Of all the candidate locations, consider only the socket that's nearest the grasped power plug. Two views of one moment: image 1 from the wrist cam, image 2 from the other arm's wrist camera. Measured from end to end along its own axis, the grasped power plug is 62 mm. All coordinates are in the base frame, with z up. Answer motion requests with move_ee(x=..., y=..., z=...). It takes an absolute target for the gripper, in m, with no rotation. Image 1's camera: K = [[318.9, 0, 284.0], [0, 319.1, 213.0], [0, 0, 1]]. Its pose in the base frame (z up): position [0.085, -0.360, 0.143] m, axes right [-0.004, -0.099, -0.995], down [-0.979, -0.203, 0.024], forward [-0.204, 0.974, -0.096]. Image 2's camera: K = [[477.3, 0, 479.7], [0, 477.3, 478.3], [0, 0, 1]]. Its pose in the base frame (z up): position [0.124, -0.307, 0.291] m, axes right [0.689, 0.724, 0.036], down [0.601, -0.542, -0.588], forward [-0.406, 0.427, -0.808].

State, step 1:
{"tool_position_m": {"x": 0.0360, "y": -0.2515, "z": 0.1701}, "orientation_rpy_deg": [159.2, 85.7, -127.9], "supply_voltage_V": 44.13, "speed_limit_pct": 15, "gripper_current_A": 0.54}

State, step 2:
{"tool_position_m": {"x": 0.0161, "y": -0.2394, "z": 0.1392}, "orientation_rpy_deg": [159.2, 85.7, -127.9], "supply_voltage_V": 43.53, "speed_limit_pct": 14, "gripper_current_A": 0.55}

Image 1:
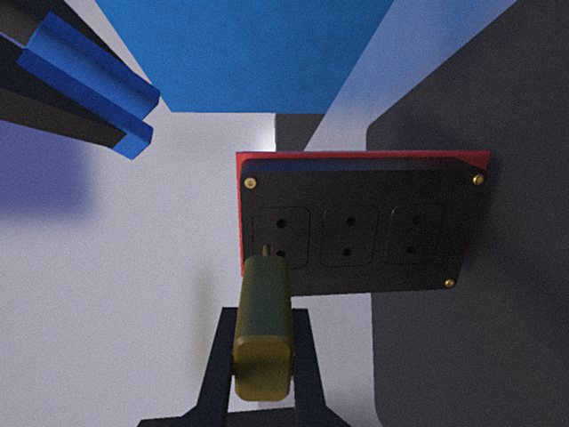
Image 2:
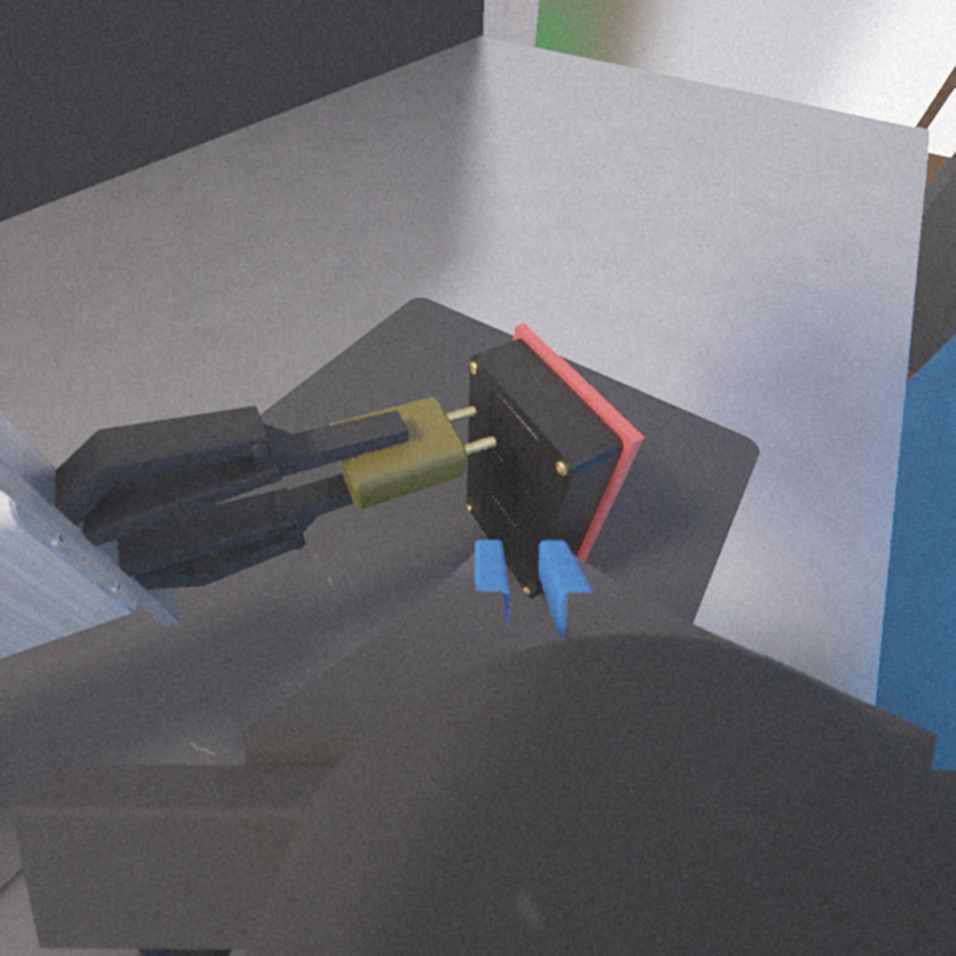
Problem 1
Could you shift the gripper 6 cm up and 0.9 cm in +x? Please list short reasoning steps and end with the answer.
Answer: Now at {"x": 0.0161, "y": -0.2394, "z": 0.1392}
Move by {"x": 0.0090, "y": 0.0000, "z": 0.0600}
x: 0.0161 + 0.0090 = 0.0251
y: -0.2394 + 0.0000 = -0.2394
z: 0.1392 + 0.0600 = 0.1992
=> move_ee(x=0.0251, y=-0.2394, z=0.1992)
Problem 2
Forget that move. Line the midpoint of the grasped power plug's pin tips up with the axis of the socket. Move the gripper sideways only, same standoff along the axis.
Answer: move_ee(x=0.0227, y=-0.2408, z=0.1308)
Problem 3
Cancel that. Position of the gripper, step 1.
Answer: {"x": 0.0360, "y": -0.2515, "z": 0.1701}
